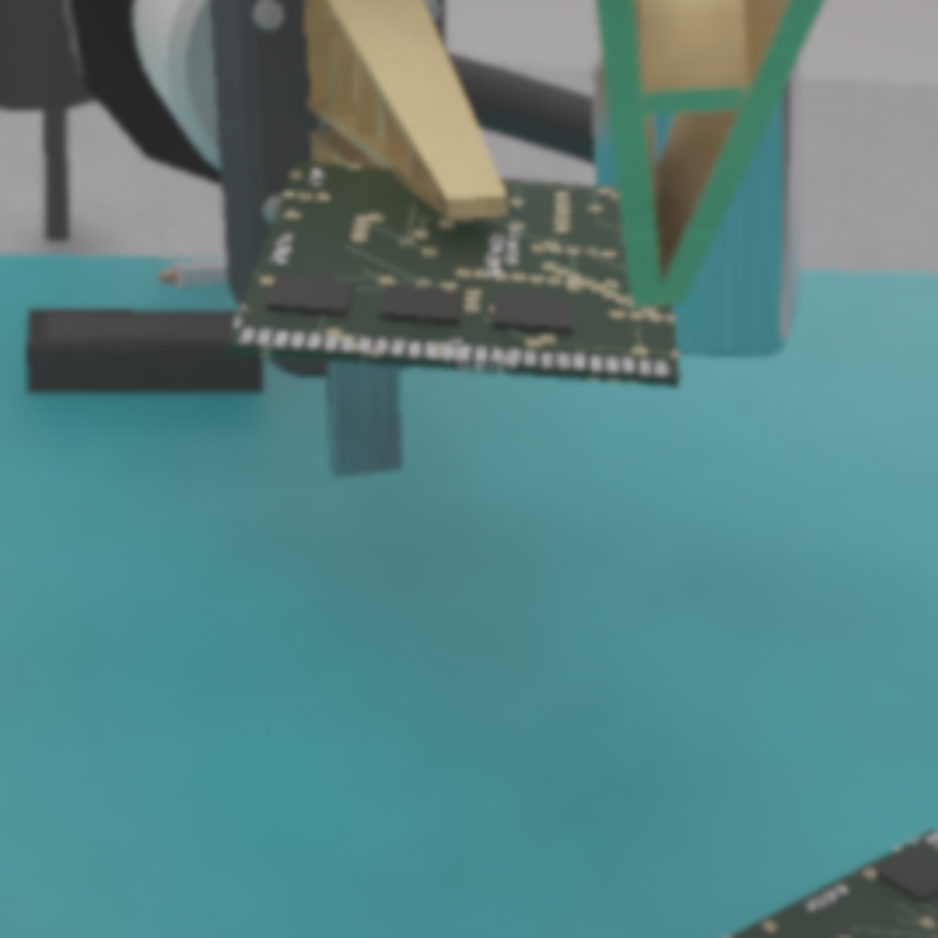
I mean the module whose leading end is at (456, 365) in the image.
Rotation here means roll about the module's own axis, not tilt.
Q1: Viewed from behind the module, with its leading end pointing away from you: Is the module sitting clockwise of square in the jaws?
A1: no
